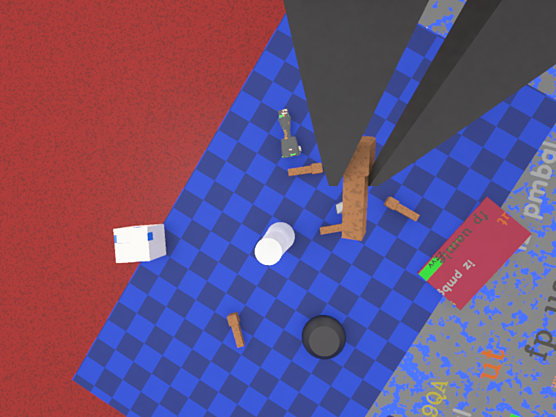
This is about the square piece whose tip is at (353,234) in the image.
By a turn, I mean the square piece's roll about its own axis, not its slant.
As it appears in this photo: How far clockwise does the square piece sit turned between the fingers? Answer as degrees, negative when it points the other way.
+26
